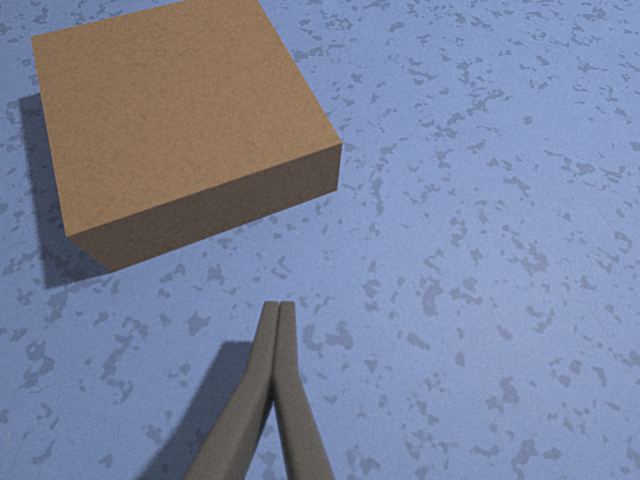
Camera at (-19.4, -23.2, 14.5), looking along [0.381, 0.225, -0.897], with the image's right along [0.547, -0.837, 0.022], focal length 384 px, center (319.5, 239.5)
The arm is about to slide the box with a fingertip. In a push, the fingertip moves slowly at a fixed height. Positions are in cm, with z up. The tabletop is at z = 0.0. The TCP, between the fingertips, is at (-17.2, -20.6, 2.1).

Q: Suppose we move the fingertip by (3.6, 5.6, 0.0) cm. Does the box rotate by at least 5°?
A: No

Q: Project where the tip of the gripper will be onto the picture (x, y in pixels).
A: (217, 166)
